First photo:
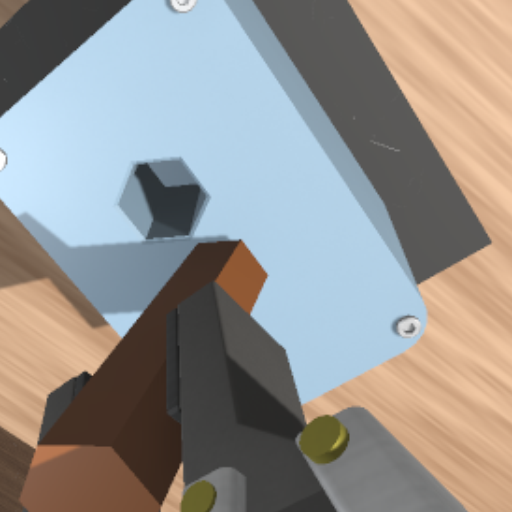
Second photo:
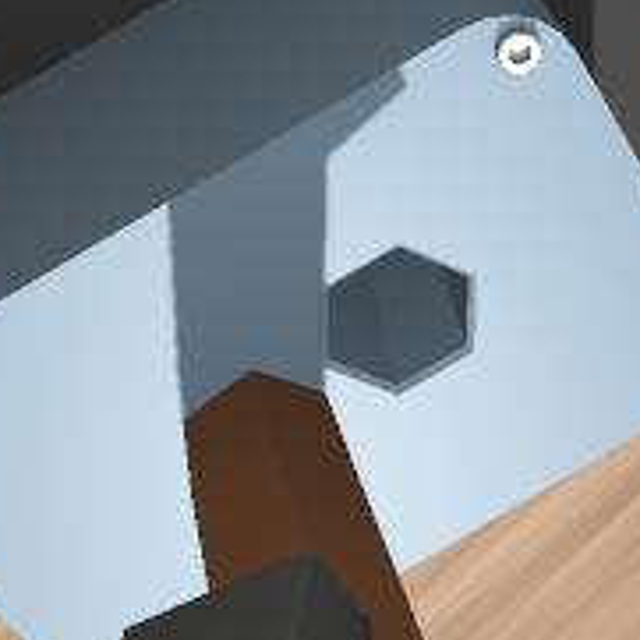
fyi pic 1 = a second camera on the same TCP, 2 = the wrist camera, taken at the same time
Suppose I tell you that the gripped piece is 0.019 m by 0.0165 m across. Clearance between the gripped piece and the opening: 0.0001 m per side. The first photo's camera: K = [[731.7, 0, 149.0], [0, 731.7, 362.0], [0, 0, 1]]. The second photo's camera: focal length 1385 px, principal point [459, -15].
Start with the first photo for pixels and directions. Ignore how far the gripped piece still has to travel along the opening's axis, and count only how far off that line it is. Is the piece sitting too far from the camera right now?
Yes

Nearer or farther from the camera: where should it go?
nearer

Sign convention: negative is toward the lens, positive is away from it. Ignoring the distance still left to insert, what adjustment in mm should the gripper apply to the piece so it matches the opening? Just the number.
-12.1

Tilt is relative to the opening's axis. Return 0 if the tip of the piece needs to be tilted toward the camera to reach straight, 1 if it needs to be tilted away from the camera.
0

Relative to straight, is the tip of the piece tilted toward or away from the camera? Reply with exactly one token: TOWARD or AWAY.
AWAY

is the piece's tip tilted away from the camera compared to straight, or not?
yes

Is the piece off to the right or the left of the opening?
It's off to the right.

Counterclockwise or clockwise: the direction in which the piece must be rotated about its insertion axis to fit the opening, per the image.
clockwise

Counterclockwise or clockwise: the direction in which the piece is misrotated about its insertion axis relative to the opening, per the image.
counterclockwise

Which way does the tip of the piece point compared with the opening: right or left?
Right

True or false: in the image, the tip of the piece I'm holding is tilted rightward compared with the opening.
True
